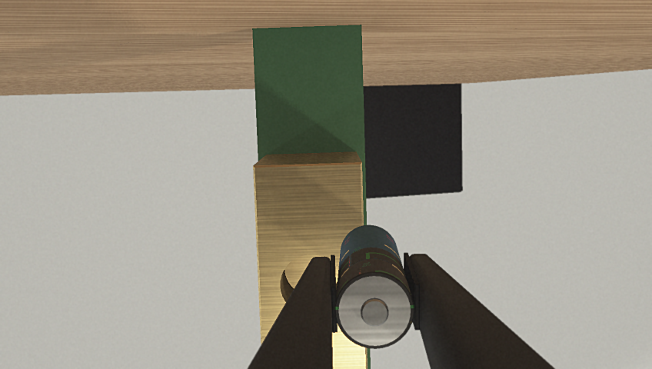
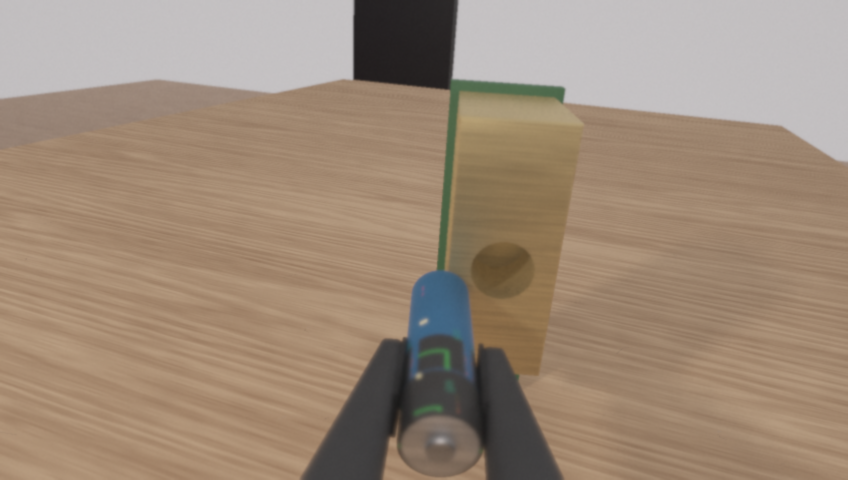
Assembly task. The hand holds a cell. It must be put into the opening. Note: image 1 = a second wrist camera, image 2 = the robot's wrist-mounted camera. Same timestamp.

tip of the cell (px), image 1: (368, 252)
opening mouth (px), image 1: (310, 285)
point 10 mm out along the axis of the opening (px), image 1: (309, 295)
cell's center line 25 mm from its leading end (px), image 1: (371, 277)
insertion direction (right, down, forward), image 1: [0.00, -0.11, 0.99]
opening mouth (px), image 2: (502, 271)
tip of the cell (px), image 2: (440, 295)
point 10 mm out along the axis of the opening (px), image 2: (505, 291)
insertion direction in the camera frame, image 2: [0.06, -0.40, 0.92]
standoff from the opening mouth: 0 mm
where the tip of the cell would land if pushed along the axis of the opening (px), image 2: (440, 294)
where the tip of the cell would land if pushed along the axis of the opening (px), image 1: (368, 252)
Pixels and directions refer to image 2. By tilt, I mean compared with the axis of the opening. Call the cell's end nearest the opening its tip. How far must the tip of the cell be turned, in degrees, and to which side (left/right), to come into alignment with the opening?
2 degrees, right
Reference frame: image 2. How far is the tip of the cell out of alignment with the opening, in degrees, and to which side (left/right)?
2 degrees, left
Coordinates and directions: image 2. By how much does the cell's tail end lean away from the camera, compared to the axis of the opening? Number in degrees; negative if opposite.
0
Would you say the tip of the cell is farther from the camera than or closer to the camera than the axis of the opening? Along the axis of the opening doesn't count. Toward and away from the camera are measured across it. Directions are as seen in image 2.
farther
